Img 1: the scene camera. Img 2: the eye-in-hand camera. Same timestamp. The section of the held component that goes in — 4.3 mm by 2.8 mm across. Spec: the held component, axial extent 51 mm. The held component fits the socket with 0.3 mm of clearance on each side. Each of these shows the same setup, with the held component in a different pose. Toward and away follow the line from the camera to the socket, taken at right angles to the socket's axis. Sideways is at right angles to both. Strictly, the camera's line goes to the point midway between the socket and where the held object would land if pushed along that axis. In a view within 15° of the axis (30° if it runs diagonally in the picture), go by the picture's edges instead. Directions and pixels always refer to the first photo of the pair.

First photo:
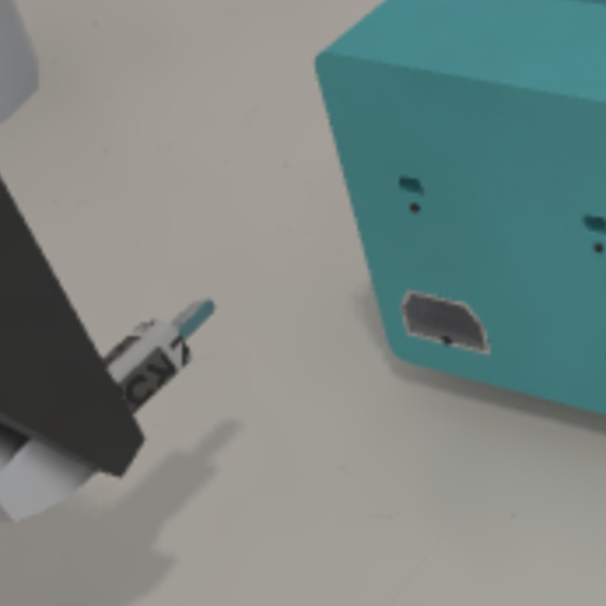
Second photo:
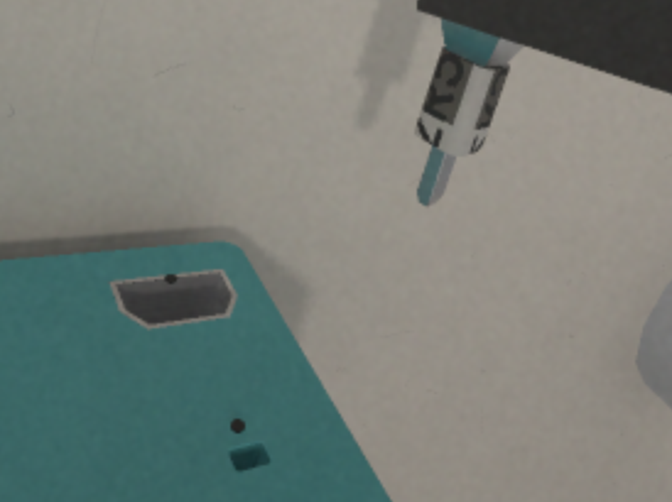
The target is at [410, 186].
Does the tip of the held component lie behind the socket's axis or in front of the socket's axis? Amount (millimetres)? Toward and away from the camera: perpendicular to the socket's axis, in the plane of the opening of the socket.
28 mm behind
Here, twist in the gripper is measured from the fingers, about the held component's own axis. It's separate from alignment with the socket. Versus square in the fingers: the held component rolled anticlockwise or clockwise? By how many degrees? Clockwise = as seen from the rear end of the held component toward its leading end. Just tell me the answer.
21.2° anticlockwise
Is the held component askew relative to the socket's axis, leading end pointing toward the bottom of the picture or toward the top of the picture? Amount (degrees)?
0.1° up

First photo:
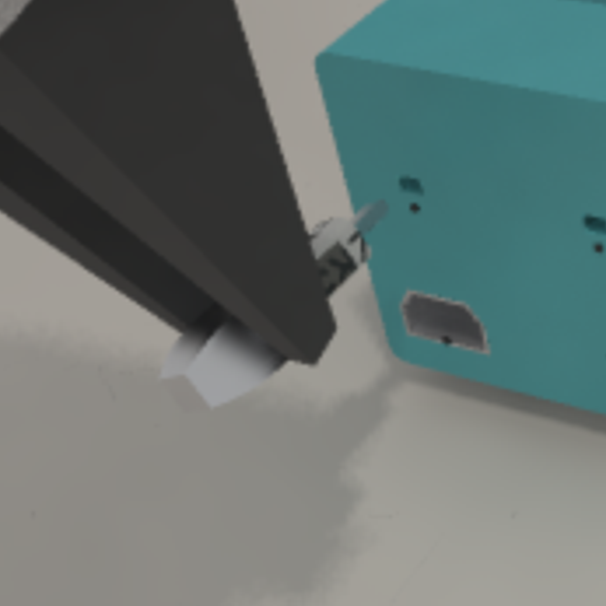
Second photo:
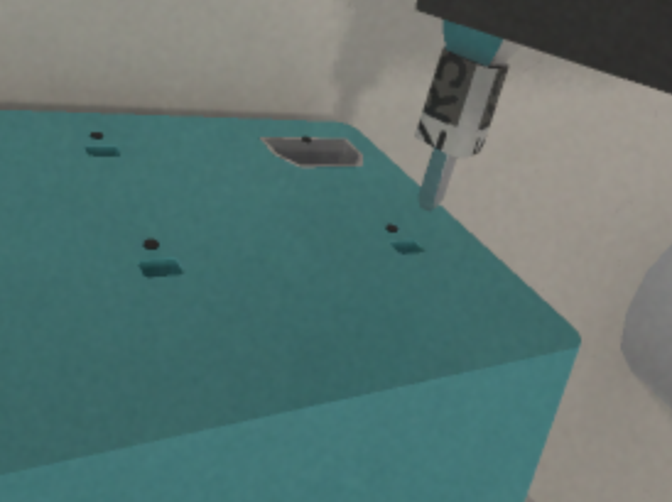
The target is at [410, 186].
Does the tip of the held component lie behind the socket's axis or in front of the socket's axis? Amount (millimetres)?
0 mm
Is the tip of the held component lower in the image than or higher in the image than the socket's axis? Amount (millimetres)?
1 mm higher
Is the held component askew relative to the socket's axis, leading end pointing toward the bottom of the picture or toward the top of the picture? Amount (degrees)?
0.1° up

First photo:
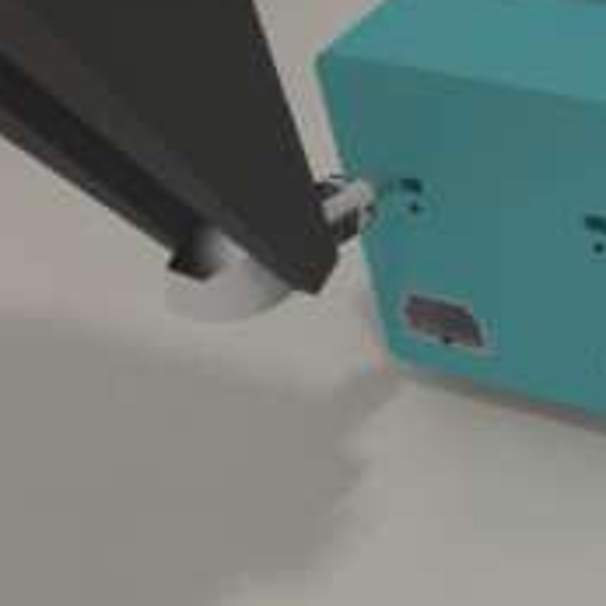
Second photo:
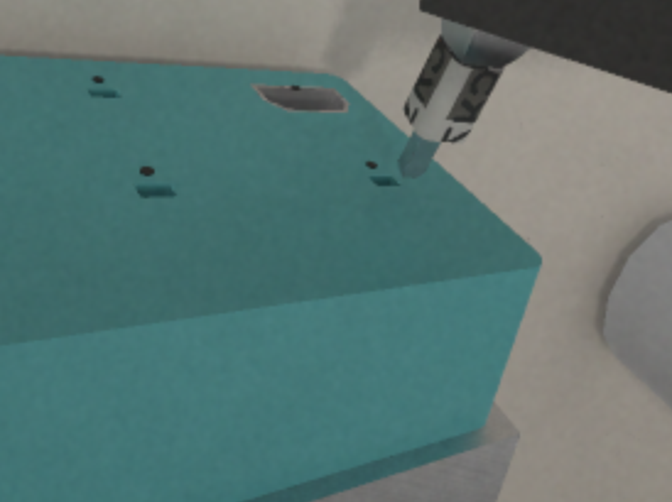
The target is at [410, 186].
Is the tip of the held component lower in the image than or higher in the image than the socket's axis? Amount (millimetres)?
3 mm higher
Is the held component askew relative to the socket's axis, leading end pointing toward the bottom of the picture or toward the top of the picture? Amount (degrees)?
9.7° down

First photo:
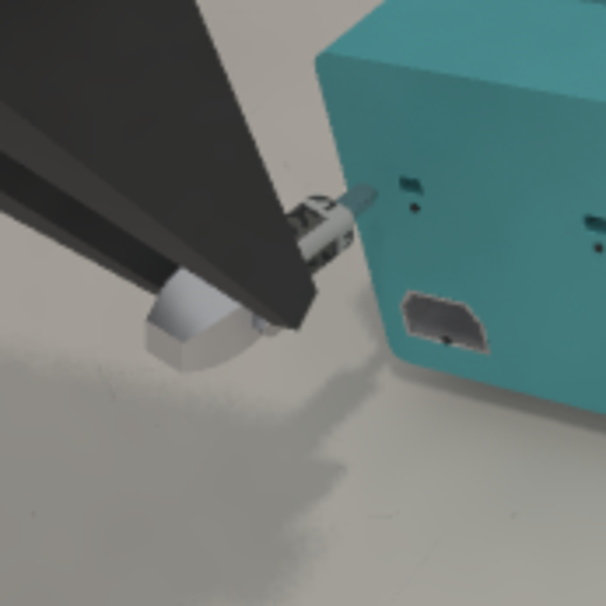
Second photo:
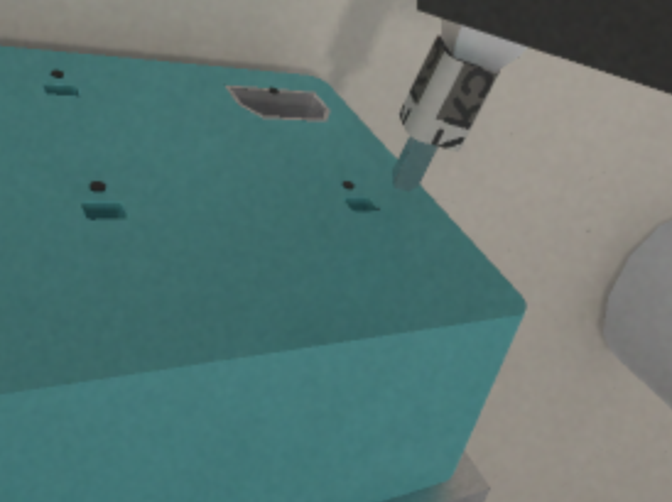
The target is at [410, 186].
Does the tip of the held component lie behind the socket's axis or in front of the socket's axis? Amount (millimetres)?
5 mm behind
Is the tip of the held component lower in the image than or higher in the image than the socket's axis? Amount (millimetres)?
4 mm higher
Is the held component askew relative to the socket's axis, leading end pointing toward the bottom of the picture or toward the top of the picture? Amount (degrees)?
5.0° down

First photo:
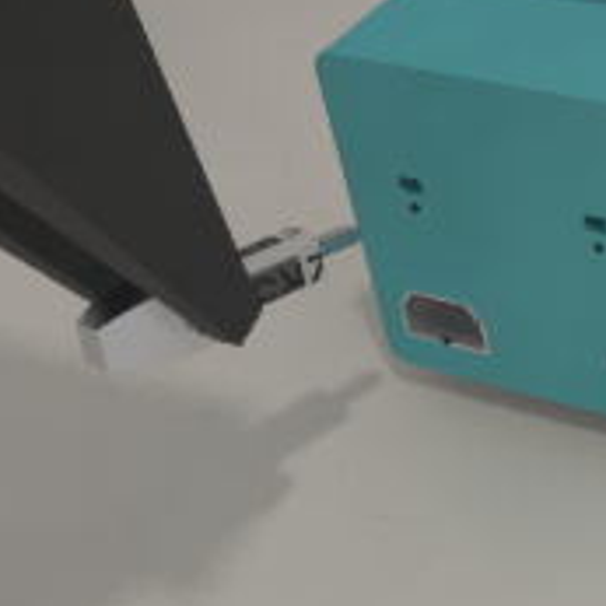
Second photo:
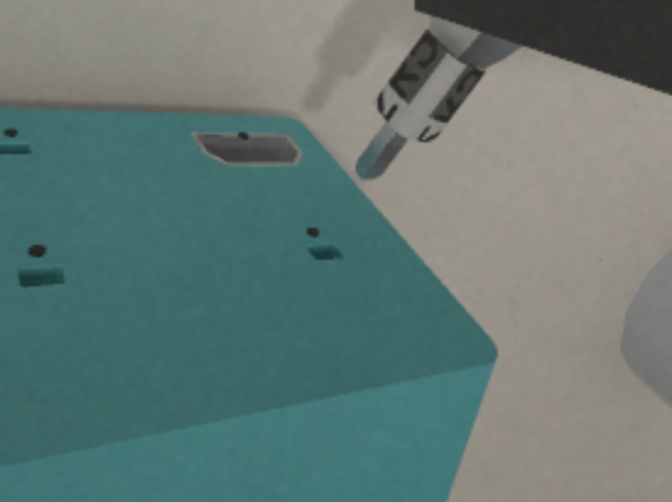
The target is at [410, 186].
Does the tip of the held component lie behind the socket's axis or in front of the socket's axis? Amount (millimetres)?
8 mm behind
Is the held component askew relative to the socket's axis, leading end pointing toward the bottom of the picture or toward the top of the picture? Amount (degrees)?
18.2° down

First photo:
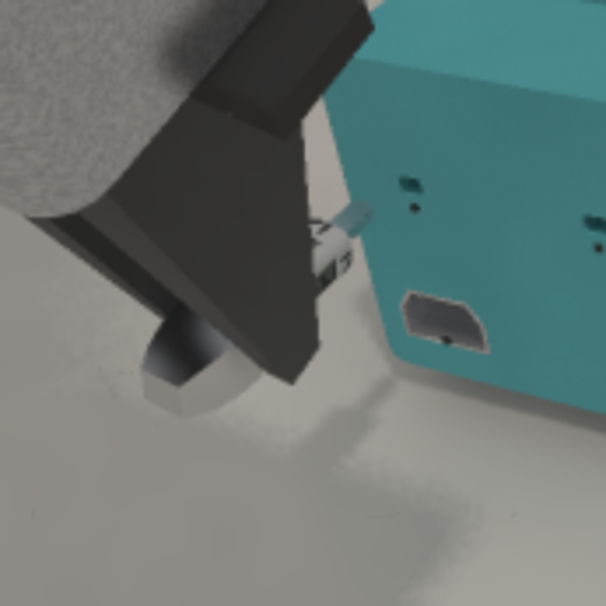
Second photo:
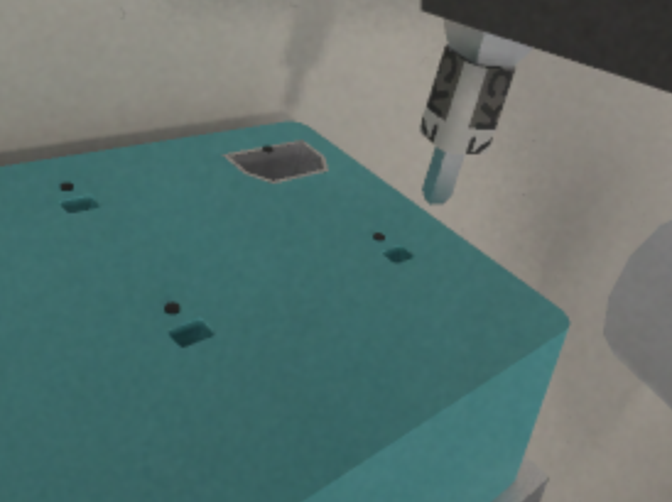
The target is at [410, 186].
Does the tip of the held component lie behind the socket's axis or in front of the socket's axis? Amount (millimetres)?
2 mm in front
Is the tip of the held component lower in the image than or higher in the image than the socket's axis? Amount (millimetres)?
3 mm higher
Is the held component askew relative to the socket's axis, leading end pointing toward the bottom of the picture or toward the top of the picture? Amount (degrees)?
1.1° down
